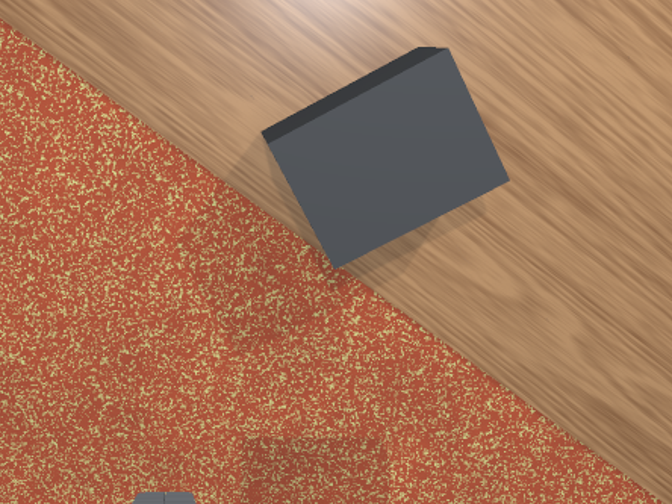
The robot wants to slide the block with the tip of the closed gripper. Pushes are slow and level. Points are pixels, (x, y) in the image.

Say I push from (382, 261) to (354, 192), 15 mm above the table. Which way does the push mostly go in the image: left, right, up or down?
up

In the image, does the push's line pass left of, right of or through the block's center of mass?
Left of it

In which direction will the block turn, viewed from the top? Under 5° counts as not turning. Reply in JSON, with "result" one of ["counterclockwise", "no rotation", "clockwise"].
{"result": "clockwise"}
